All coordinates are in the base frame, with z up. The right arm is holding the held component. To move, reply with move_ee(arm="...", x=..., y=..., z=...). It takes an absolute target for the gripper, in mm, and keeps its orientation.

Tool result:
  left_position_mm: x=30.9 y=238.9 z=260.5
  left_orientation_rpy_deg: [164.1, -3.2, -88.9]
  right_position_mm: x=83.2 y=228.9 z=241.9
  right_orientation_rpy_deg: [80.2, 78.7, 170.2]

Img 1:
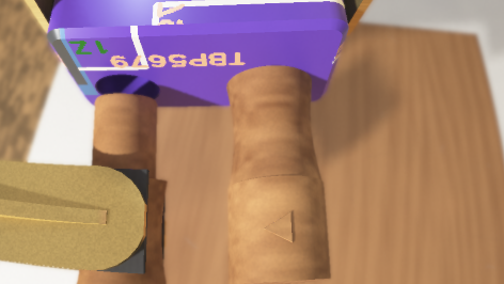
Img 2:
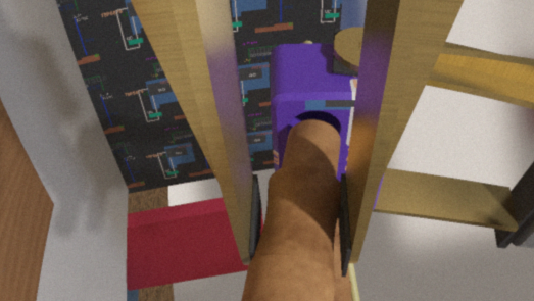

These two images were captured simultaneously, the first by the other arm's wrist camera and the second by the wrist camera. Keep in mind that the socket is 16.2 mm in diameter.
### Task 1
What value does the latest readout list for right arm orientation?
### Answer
[80.2, 78.7, 170.2]
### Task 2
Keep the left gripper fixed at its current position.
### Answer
move_ee(arm="left", x=30.9, y=238.9, z=260.5)
